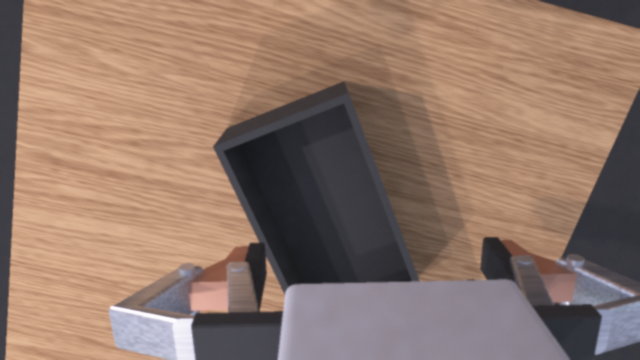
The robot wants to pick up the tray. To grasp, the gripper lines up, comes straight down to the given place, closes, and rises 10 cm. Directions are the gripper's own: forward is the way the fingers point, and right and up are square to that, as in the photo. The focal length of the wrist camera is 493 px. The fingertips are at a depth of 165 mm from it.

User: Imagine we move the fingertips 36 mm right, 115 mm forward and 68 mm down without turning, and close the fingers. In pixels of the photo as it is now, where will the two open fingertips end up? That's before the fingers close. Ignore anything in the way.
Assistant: (351, 266) and (471, 263)

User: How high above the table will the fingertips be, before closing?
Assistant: 24 mm

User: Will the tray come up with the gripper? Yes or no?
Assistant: Yes

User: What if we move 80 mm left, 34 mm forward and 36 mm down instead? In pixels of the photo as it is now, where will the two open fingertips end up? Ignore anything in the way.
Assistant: (91, 299) and (261, 295)

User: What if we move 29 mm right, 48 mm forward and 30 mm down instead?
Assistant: (344, 266) and (505, 262)
